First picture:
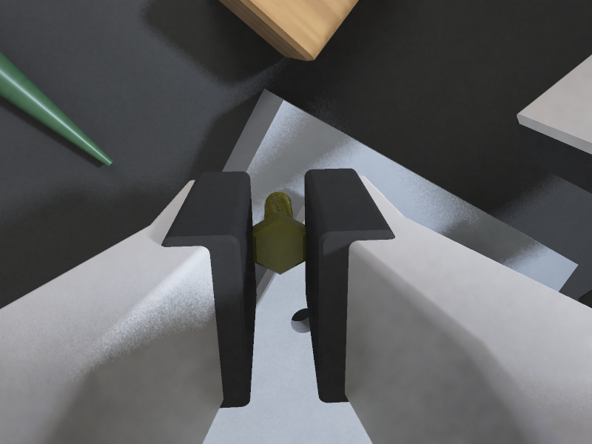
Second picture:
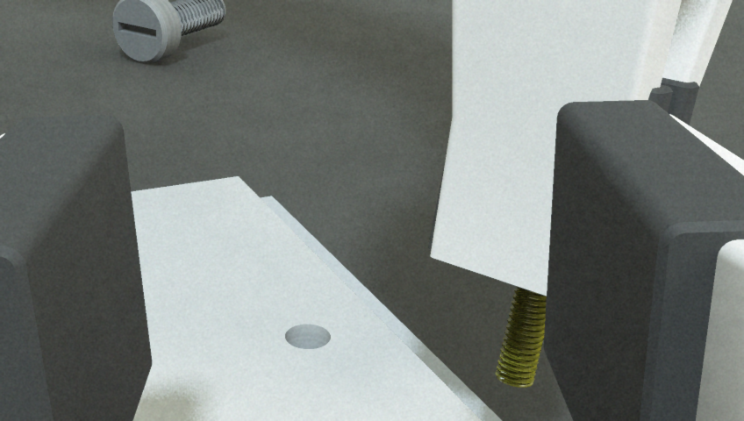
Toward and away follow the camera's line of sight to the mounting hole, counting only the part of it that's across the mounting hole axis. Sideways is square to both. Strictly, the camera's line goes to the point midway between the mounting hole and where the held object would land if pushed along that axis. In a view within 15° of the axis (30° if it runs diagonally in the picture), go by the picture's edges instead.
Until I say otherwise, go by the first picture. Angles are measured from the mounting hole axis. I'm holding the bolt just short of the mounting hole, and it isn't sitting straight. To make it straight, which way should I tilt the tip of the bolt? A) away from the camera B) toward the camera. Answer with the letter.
B
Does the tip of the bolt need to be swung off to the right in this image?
No.
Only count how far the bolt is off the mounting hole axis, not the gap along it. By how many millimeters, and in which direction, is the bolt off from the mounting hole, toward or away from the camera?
33.0 mm toward the camera
